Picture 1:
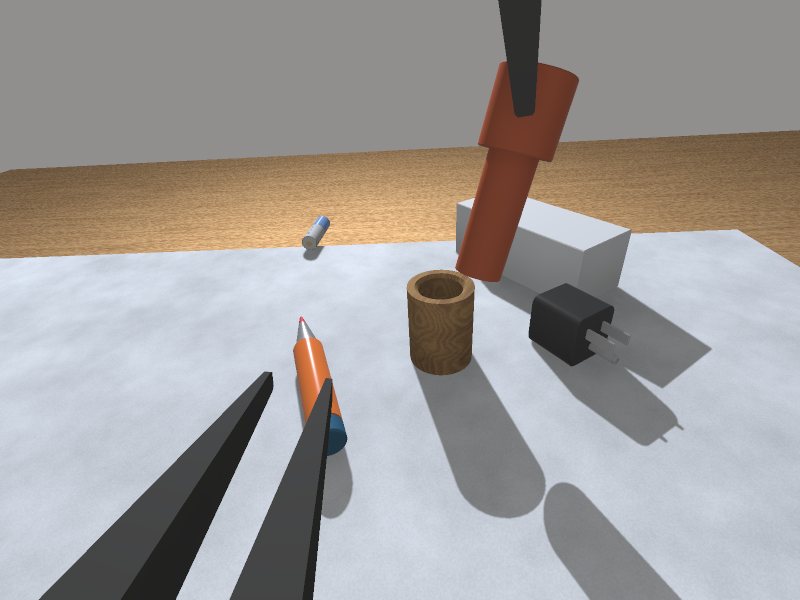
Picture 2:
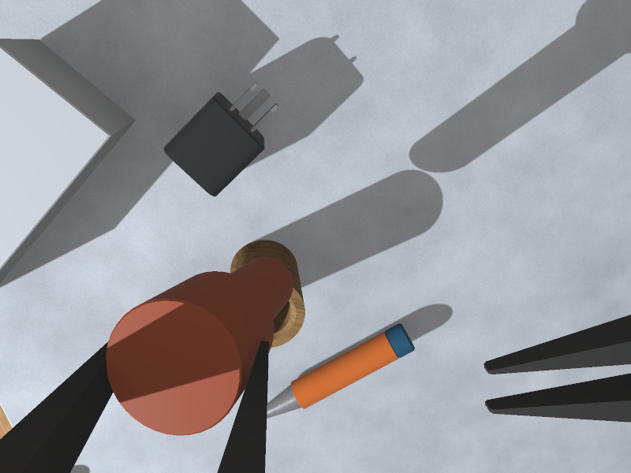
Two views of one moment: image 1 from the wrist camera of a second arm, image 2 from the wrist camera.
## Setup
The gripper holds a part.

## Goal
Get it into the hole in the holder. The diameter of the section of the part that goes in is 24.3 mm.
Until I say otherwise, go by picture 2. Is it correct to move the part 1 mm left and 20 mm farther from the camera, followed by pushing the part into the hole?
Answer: No. Tilt the part's tail end 14 degrees right and 13 degrees farther from the camera, pivoting on its tip. Then make that move, and push it straight in.
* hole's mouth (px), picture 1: (440, 285)
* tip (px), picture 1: (477, 273)
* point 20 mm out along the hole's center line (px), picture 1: (440, 252)
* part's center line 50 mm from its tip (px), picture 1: (506, 176)
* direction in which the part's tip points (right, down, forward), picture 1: [-0.22, 0.91, 0.34]
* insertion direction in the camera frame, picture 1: [0.05, 0.85, 0.53]
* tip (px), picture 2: (265, 284)
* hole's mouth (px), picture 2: (265, 314)
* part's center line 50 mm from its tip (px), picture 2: (229, 316)
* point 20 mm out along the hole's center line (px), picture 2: (265, 337)
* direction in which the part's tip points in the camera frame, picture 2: [0.14, -0.14, 0.98]
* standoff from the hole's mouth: 9 mm
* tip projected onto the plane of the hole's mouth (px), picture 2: (265, 275)
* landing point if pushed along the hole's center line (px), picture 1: (476, 288)
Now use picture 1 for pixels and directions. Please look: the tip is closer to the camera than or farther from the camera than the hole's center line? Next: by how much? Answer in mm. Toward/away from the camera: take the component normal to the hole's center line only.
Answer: closer, 2 mm
